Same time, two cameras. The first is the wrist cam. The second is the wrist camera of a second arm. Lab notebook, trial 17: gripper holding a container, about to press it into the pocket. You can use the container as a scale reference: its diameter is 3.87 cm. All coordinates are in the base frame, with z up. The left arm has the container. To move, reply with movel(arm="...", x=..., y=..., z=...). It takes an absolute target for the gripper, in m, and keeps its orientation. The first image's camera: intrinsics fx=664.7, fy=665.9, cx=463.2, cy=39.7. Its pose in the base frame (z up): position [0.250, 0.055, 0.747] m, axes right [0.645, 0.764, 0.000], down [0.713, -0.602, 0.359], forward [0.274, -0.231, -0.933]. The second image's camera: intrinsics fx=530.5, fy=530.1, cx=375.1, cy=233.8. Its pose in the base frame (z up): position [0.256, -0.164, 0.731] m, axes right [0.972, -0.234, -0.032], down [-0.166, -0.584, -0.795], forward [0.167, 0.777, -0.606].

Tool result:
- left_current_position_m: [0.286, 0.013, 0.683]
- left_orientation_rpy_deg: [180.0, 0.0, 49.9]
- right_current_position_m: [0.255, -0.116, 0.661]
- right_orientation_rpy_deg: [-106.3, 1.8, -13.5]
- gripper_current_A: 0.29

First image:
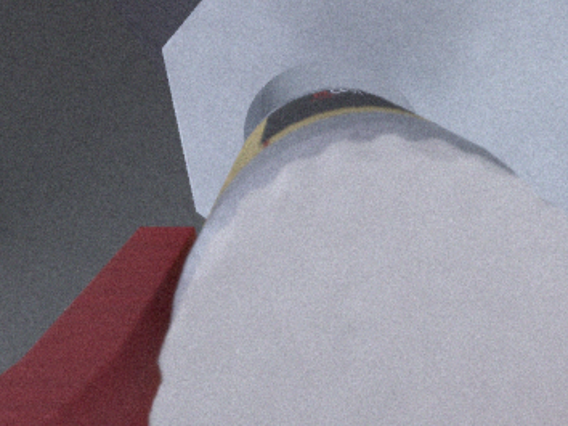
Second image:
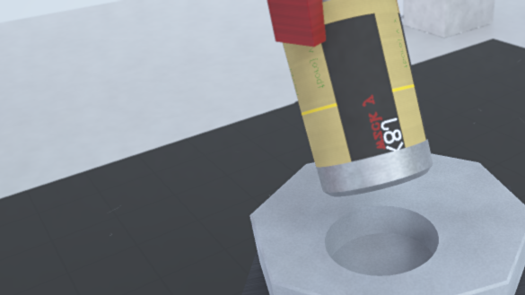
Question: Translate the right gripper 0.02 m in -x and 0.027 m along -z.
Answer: movel(arm="right", x=0.235, y=-0.116, z=0.634)
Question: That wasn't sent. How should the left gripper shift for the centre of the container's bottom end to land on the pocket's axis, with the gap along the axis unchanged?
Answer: movel(arm="left", x=0.285, y=0.008, z=0.683)
